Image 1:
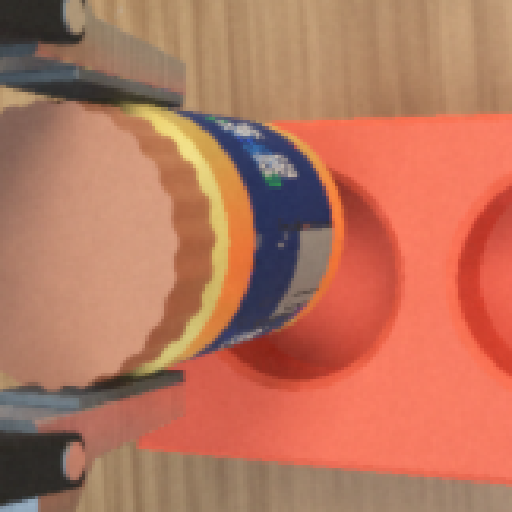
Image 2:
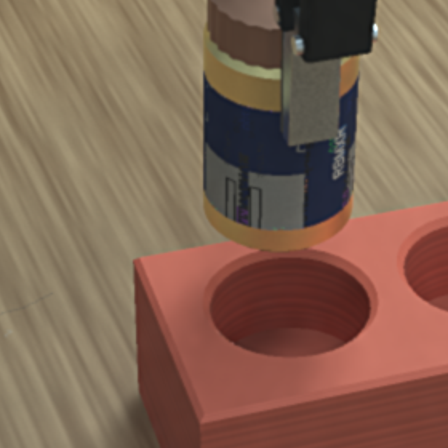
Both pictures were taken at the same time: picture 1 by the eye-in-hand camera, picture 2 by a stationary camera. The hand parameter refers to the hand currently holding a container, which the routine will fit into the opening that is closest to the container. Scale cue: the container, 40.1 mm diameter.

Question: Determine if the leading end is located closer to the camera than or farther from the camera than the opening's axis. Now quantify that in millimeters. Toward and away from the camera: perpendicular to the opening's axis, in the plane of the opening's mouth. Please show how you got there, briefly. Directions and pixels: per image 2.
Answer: Image 2: leading end at [277, 209], opening at [290, 300]
Image 1: leading end at [244, 228], opening at [289, 276]
Let g be the gap along the axis, d the offset away from image 2's camera, and s the offset to the right in image 2
s ≈ -3.5 mm
In image 2 it looks 24.4 mm out along the axis: 0.78 g + 0.62 d = 24.4
In image 1 it looks -9.7 mm across the axis (down is positive): -0.92 d + 0.39 s = -9.7
Solving: g = 24.1 mm, d = 9.1 mm
Answer: 9.1 mm farther
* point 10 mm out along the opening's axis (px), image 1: [273, 277]
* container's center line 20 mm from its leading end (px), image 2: [279, 149]
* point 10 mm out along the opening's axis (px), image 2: [290, 271]
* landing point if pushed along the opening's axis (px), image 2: [277, 280]
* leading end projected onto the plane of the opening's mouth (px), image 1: [286, 229]
